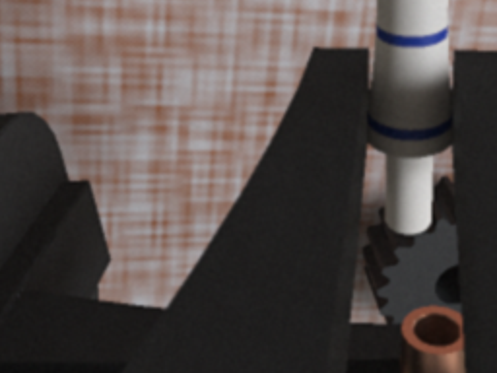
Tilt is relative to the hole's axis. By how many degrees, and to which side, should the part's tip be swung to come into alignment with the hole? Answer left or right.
2 degrees, left

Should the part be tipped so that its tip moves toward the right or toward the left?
Its tip should move toward the left.

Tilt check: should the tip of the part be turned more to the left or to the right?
left

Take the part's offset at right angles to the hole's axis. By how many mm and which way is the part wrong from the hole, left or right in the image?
4 mm left

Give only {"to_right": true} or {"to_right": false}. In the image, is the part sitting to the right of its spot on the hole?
{"to_right": false}

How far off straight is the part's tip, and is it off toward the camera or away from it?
2°, away from the camera

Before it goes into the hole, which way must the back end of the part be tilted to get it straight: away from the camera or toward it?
The back end must be tilted 2° away from the camera.

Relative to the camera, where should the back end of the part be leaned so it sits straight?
Away from the camera
